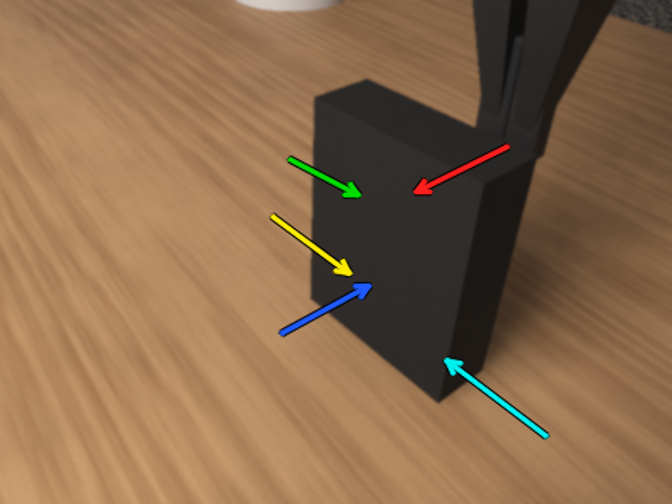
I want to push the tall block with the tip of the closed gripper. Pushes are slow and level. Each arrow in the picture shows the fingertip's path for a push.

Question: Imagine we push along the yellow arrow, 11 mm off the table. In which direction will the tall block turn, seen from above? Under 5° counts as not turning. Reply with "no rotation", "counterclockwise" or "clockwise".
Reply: no rotation
